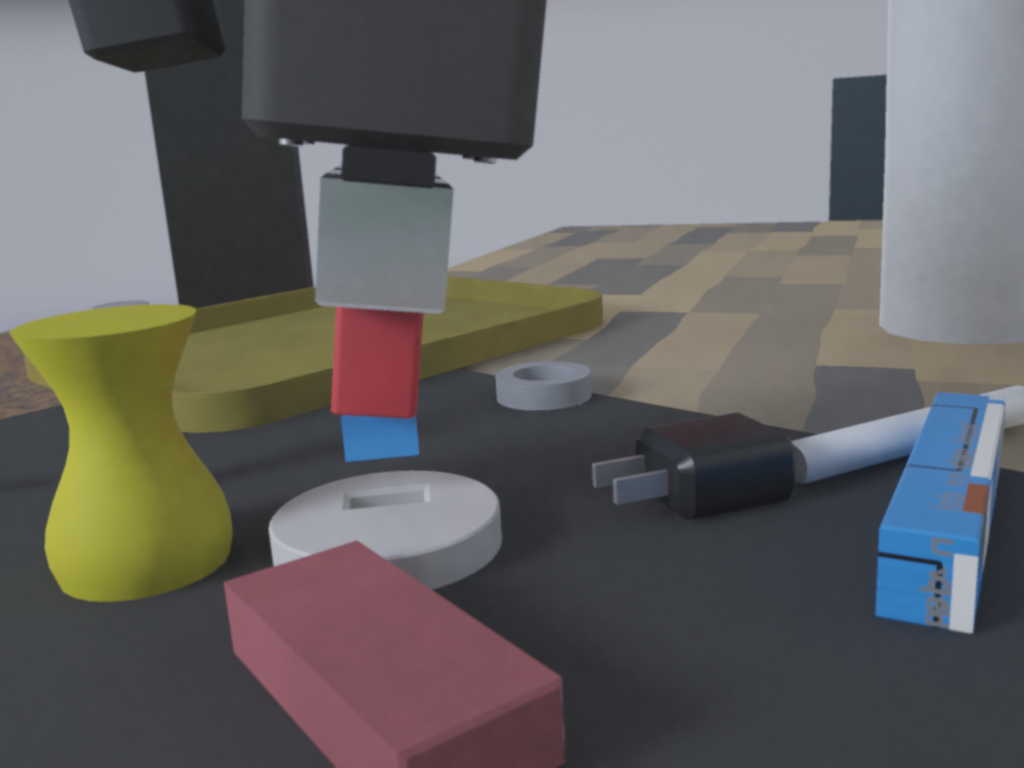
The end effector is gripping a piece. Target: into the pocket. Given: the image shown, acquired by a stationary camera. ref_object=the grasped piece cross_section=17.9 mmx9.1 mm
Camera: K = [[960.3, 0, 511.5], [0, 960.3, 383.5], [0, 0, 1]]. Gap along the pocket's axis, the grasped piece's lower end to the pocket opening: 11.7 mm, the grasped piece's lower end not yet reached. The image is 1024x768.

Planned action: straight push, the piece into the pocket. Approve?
Yes. It's lined up and straight, so push it straight in.

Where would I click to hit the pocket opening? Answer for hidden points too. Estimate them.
(386, 496)

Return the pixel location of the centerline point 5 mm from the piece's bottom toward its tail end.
(380, 433)

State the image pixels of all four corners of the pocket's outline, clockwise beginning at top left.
(349, 492), (423, 485), (424, 500), (347, 507)

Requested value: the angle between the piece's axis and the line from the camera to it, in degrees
72°

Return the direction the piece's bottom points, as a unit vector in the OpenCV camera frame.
[0.06, 0.97, 0.25]

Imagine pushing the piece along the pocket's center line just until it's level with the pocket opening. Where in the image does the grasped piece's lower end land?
(386, 496)
